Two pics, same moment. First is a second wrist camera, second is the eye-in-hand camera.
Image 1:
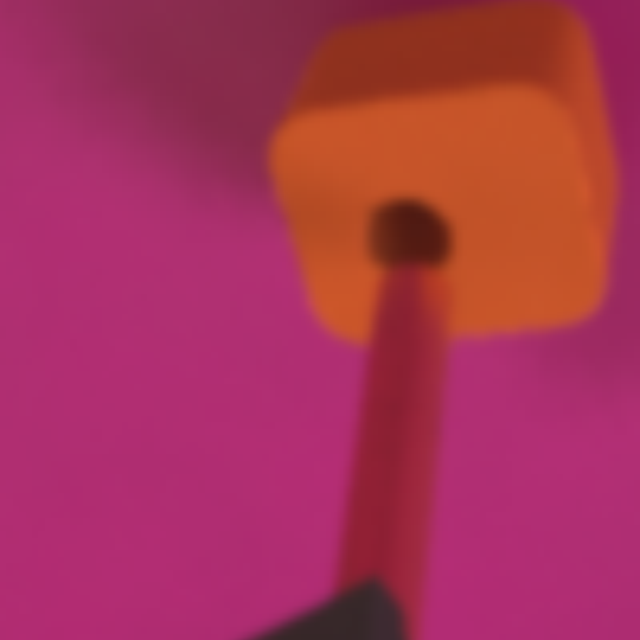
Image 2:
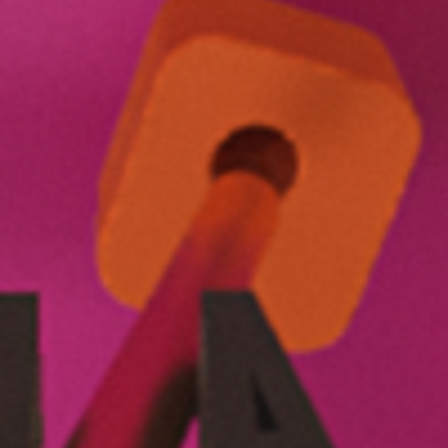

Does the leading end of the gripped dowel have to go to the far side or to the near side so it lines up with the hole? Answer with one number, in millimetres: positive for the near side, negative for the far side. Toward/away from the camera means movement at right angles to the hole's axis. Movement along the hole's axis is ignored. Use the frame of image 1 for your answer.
0
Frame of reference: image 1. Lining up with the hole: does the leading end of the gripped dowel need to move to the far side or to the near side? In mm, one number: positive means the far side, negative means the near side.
0
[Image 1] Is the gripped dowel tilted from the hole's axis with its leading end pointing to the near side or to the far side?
near side
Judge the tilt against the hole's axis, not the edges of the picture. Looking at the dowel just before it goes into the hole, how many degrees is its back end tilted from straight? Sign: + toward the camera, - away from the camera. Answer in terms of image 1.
-11°
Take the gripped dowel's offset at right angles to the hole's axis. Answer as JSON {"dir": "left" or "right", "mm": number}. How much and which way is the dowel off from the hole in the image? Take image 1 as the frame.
{"dir": "right", "mm": 2}
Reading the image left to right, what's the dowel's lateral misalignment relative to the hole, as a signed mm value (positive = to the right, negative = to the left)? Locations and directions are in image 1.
+2 mm
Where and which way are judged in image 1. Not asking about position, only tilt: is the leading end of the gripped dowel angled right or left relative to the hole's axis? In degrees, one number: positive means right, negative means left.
-7
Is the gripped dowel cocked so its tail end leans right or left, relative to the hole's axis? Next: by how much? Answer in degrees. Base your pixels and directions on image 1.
7 deg right
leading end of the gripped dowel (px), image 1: (415, 293)
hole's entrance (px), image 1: (407, 240)
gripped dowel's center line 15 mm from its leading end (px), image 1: (399, 420)
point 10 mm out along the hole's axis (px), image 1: (388, 298)
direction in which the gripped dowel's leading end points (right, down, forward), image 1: [0.12, -0.69, 0.71]
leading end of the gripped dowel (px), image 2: (241, 210)
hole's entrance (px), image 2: (255, 167)
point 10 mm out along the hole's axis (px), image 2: (263, 207)
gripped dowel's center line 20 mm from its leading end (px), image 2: (203, 289)
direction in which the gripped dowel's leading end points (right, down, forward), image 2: [0.24, -0.16, 0.96]
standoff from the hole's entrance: 8 mm
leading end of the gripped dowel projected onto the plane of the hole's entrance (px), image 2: (236, 180)
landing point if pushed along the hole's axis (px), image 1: (428, 249)
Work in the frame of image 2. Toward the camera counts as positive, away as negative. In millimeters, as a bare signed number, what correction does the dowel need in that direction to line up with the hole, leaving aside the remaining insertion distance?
1
